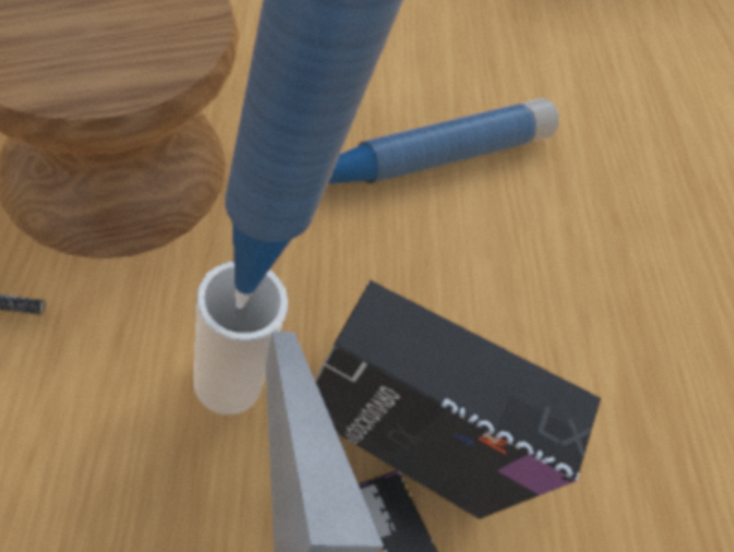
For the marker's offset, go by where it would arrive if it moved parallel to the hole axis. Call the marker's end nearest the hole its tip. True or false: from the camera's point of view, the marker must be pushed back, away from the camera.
True

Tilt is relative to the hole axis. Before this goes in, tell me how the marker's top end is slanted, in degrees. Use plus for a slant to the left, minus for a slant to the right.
-3.1°

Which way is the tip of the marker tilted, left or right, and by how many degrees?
Left, 3.1 degrees
